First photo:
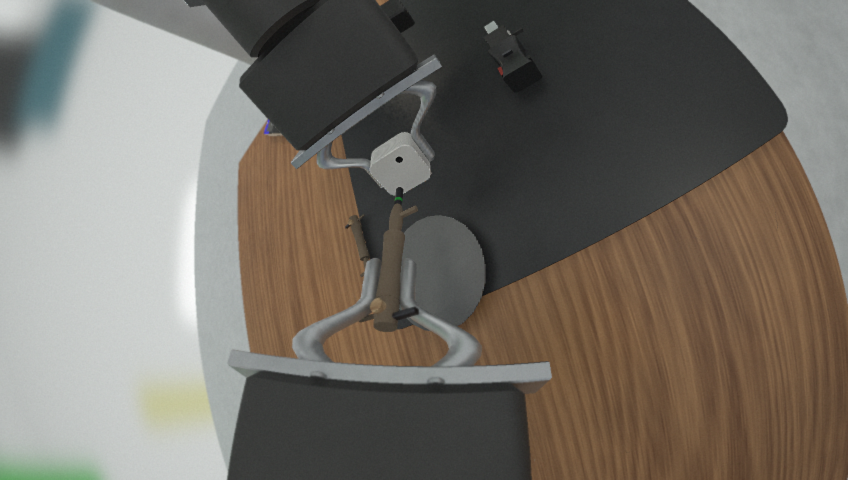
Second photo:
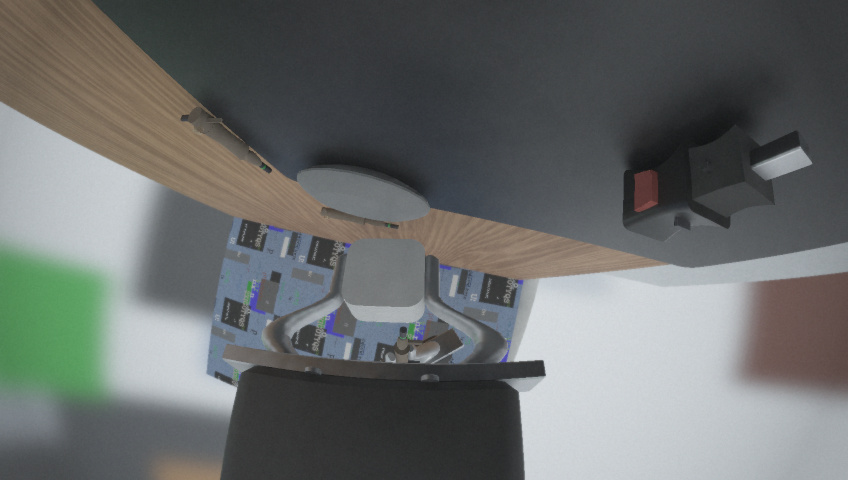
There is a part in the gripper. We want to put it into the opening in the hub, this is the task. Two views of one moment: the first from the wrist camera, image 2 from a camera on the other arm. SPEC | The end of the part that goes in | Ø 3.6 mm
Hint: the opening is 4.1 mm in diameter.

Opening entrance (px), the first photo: (399, 159)
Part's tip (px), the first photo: (399, 189)
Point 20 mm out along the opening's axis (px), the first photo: (399, 180)
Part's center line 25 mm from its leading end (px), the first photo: (395, 227)
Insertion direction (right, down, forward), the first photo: [-0.07, -0.72, 0.70]
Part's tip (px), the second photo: (403, 329)
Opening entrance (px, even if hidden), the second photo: (398, 306)
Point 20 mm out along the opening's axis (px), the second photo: (401, 323)
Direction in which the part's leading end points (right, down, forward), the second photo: [0.08, -0.58, -0.81]
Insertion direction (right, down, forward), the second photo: [-0.01, -0.57, -0.82]
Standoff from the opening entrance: 28.1 mm
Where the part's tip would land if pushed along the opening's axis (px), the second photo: (398, 306)
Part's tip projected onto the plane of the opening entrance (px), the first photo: (399, 159)
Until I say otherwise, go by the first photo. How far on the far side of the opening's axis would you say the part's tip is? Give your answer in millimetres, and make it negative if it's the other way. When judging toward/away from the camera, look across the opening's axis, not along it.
0.0
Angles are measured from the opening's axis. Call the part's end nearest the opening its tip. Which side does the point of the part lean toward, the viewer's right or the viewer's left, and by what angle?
The viewer's right, 4.9°
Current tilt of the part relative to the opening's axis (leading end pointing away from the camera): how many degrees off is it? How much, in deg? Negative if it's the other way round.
-2.7
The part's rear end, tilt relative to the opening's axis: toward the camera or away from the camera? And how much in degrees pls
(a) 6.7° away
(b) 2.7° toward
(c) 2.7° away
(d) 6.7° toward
c
